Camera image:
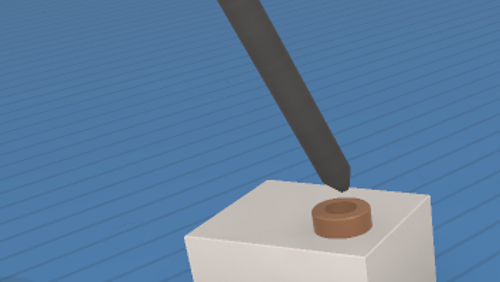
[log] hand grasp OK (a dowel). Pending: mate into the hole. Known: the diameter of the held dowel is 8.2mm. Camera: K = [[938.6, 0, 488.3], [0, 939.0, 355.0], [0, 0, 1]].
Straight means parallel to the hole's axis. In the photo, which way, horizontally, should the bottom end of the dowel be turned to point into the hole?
Left
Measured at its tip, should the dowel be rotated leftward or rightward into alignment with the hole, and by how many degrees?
Leftward, 20°
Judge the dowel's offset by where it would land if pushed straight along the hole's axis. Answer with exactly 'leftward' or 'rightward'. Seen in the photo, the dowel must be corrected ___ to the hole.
leftward
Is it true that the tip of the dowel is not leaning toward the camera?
Yes
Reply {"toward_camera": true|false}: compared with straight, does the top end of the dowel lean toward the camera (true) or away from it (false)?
{"toward_camera": true}
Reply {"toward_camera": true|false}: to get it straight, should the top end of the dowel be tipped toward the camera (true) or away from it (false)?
{"toward_camera": false}
